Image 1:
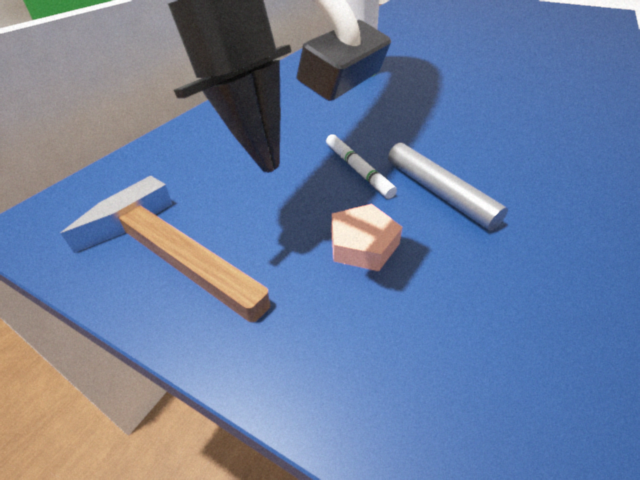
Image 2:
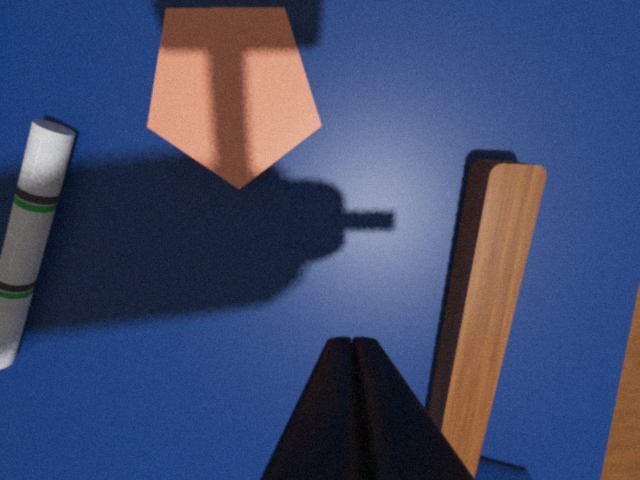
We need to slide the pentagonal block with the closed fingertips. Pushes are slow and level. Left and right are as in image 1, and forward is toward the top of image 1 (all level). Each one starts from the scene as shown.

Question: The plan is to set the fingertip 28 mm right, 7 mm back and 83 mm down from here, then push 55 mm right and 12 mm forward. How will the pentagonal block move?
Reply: It slides, and turns clockwise by about 35° (seen from above).

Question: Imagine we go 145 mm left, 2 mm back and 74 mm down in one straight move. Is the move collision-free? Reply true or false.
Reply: false

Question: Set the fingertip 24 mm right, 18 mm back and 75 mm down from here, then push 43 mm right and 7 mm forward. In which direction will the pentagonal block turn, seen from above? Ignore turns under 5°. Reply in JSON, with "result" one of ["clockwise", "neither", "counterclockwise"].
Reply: {"result": "neither"}

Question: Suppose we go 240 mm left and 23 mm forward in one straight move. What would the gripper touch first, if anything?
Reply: Nothing

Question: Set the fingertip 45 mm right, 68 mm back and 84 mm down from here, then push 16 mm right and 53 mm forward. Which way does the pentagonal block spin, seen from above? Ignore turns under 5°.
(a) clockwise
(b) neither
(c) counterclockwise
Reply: a

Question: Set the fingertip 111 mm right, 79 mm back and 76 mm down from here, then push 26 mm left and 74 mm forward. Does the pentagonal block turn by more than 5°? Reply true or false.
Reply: false

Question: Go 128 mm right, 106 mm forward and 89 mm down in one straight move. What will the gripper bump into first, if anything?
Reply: The marker

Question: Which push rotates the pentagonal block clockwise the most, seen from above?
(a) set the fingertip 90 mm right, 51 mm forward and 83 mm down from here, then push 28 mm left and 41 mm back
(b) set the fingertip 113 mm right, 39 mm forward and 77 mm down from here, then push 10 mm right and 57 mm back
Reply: (b)
